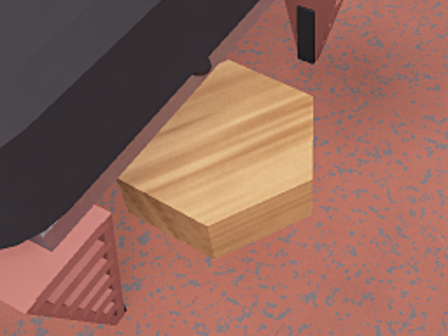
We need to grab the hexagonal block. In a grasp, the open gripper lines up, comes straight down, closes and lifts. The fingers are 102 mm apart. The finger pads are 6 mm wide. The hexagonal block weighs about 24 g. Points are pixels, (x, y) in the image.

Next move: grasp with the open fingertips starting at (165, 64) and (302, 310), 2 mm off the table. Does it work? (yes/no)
yes
